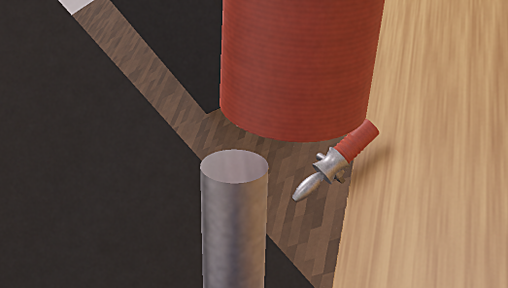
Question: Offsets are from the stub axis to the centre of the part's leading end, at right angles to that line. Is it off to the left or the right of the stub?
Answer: right
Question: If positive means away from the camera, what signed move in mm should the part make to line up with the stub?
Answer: -3.4 mm
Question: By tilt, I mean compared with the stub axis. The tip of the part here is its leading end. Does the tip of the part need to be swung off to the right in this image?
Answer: Yes.
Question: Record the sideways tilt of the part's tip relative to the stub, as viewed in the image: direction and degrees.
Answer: Left, 2°
